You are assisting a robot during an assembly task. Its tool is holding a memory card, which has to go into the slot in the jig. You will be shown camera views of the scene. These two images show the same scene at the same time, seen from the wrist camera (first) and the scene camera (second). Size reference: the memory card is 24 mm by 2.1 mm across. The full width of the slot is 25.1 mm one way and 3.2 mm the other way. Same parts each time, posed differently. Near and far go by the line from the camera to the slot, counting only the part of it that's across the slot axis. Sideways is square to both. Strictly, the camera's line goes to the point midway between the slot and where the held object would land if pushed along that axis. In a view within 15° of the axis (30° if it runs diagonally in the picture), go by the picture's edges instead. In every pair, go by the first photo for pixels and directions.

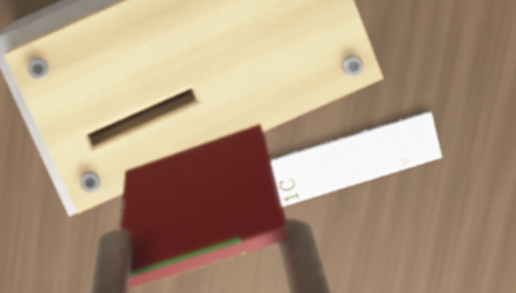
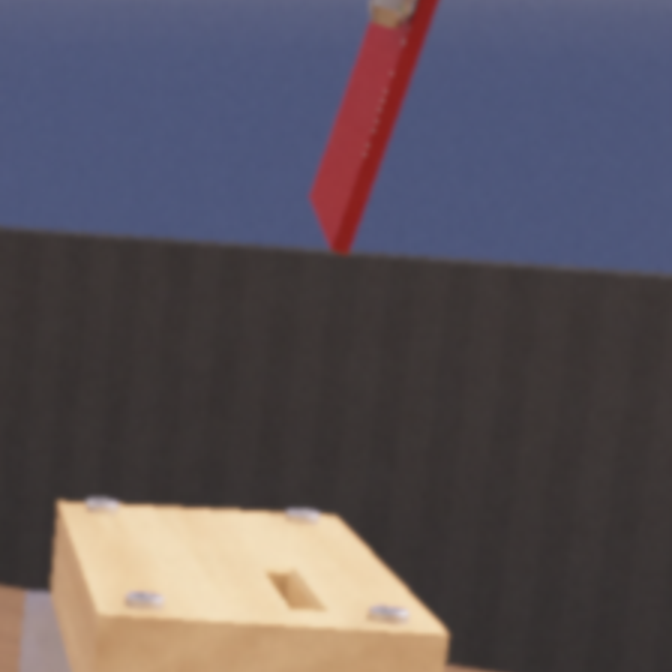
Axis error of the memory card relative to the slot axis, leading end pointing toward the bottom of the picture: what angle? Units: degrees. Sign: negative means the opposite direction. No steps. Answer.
-15
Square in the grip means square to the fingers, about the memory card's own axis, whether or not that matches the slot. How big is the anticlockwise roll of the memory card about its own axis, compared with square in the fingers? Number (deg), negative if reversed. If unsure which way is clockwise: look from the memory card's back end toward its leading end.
17
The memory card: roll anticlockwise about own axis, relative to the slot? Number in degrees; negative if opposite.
-1
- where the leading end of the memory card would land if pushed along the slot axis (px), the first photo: (164, 111)
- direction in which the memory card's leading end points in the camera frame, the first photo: [0.05, -0.40, 0.91]

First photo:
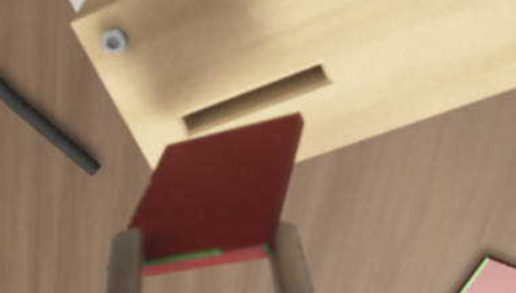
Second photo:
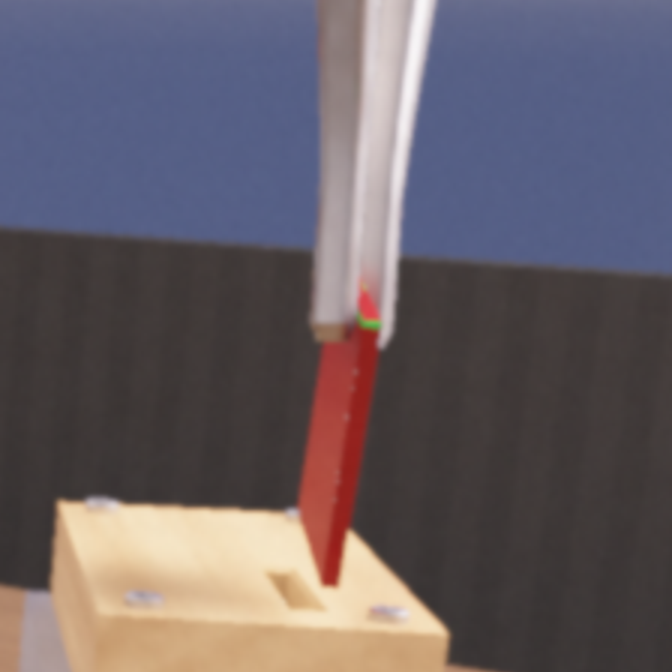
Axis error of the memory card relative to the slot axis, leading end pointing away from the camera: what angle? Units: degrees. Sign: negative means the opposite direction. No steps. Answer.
-6
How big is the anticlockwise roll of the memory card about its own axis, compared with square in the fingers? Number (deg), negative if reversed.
21
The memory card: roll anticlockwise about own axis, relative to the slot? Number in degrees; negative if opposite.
-1
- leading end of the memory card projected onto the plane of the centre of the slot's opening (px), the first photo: (234, 117)
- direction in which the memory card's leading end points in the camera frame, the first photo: [0.31, -0.53, 0.79]

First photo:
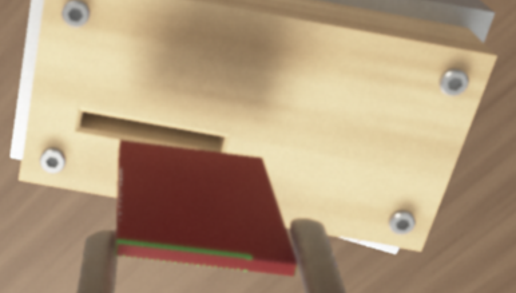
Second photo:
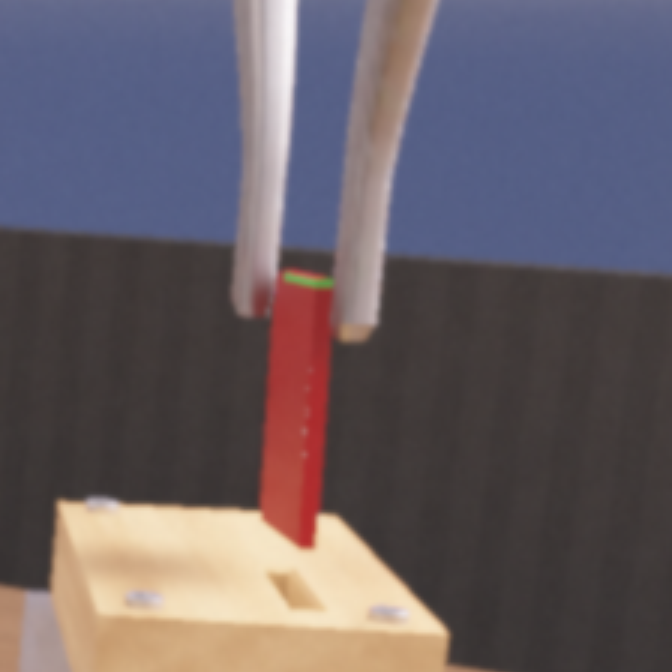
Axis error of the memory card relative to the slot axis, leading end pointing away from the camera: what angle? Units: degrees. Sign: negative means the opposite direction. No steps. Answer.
1
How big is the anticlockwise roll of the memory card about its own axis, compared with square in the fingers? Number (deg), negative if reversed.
-13
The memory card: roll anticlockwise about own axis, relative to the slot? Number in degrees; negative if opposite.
2
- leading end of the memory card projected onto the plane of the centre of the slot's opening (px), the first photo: (189, 139)
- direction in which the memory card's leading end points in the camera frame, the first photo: [0.01, -0.39, 0.92]

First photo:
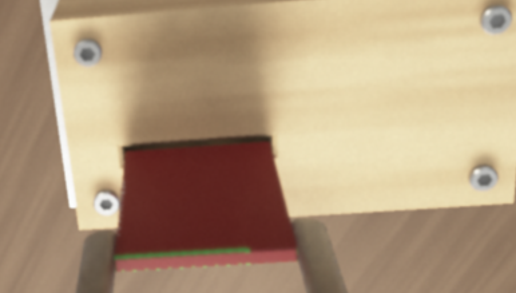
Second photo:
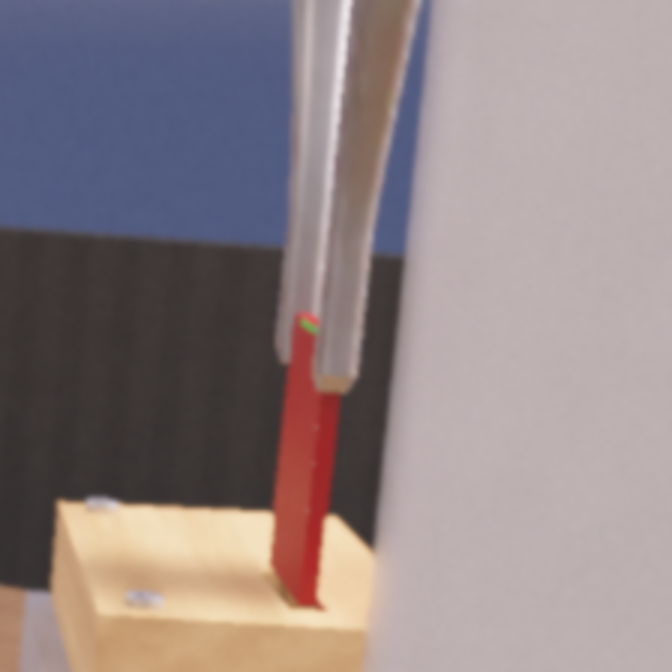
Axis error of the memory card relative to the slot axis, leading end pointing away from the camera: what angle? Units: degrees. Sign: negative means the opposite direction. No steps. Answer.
0
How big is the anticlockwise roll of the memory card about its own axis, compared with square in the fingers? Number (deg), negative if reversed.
0
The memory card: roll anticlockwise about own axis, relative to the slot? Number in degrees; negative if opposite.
0
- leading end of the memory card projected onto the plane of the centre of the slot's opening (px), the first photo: (197, 151)
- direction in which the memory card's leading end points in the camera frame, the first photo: [0.05, -0.40, 0.91]

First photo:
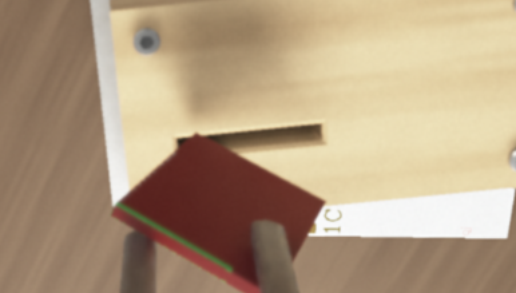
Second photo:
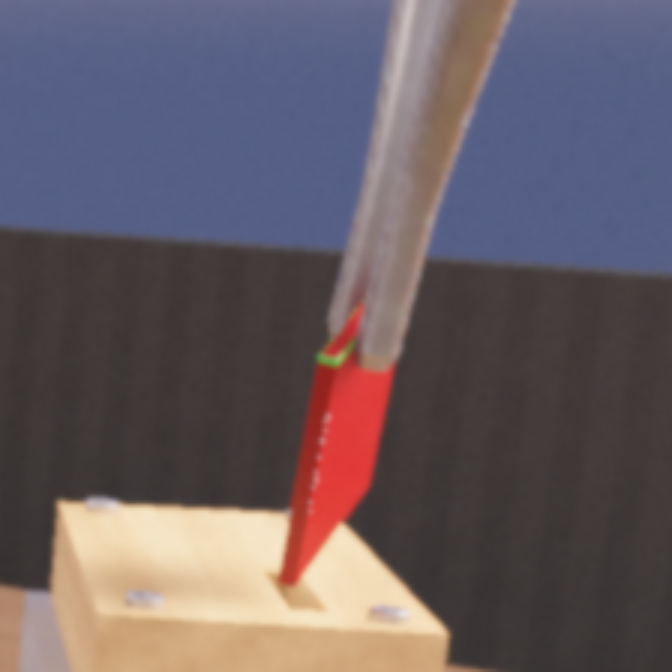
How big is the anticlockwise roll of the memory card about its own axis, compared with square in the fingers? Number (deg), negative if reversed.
-27
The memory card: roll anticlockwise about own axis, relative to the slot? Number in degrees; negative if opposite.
-27
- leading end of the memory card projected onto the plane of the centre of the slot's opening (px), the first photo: (250, 156)
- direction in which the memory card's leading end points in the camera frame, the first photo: [0.42, -0.29, 0.86]
